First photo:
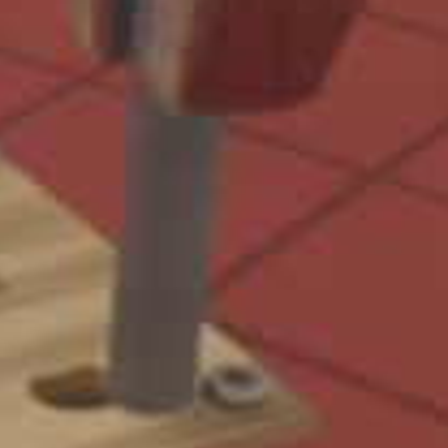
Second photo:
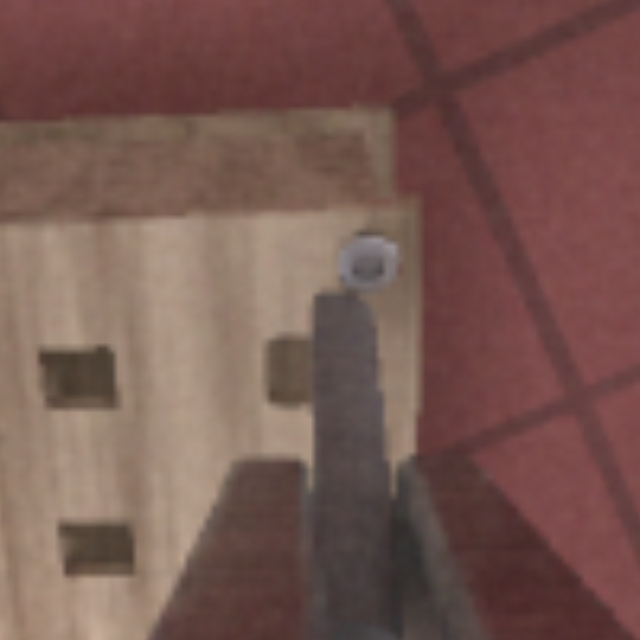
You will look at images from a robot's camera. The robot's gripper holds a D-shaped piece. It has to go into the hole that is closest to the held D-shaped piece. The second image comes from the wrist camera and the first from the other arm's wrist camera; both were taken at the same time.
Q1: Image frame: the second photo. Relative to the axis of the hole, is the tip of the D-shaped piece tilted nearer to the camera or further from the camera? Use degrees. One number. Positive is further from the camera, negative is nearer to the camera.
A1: 0
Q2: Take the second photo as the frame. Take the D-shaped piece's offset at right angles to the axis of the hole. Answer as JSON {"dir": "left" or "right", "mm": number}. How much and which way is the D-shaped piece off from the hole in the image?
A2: {"dir": "right", "mm": 5.0}
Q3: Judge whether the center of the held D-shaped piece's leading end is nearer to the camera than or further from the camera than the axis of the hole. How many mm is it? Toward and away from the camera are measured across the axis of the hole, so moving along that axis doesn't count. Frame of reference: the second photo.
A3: nearer, 5.3 mm
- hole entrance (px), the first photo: (73, 385)
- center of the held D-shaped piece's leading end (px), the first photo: (149, 393)
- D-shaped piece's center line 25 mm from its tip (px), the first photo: (171, 158)
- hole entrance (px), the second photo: (291, 372)
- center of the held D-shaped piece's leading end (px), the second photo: (334, 325)
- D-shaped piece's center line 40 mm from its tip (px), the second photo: (345, 573)
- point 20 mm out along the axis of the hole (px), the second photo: (300, 483)
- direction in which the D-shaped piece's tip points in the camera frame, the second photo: [0.06, -0.31, 0.95]
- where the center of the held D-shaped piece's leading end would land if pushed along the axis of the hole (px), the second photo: (334, 324)
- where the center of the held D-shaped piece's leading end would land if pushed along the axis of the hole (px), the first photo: (149, 395)
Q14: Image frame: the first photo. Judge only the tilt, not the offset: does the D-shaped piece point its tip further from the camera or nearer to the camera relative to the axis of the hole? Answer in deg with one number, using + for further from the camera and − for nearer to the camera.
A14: -2
